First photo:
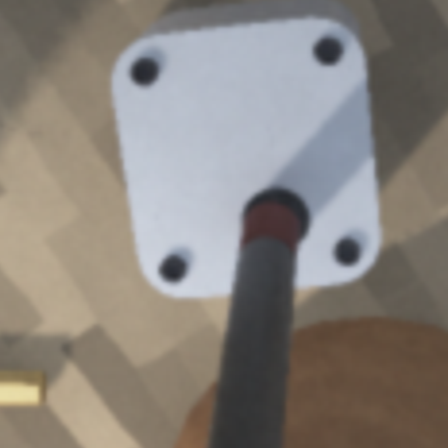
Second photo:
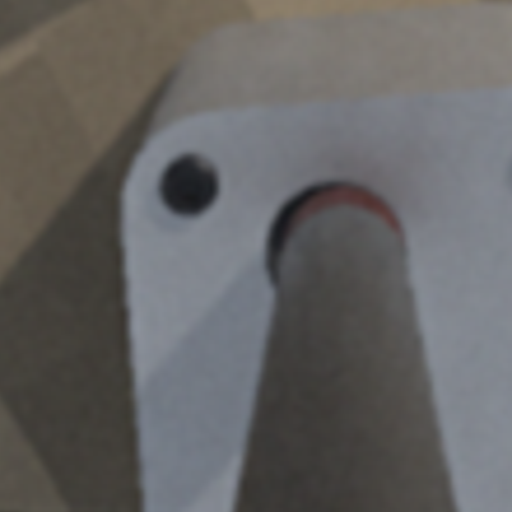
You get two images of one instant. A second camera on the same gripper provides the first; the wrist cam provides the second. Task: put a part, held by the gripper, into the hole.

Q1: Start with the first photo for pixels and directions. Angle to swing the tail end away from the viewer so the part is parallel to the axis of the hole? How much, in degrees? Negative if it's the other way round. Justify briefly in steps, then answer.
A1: If it were straight, the part would be seen about 16° from end-on
It's seen about 26° from end-on
Its tail end leans 26 - 16 = 10° away from the viewer, so its leading end points toward the viewer
=> -10

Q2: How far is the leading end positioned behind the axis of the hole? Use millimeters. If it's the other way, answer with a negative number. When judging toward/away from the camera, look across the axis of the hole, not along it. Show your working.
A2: The first photo: leading end at (271, 226), hole at (275, 220)
The second photo: leading end at (344, 246), hole at (335, 252)
Let g be the gap along the axis, d the offset away from the first photo's camera, and s the offset to the right in the first photo
s ≈ -0.6 mm
In the first photo it looks 1.0 mm out along the axis: 0.27 g + 0.96 d = 1.0
In the second photo it looks -0.5 mm out along the axis: 0.29 g - 0.95 d - 0.11 s = -0.5
Solving: g = 0.8 mm, d = 0.8 mm
=> 0.8
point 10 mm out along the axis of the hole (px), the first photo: (273, 238)
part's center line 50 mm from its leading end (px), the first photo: (251, 393)
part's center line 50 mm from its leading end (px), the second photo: (344, 364)
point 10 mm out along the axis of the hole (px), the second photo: (332, 293)
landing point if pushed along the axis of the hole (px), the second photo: (344, 243)
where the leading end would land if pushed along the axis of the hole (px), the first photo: (271, 224)

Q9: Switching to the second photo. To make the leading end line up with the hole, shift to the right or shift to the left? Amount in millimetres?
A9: left, 0.7 mm

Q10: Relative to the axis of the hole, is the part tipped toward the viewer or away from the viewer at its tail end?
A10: toward

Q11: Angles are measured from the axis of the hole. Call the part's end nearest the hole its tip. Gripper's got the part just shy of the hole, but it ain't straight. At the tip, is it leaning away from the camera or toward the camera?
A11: Away
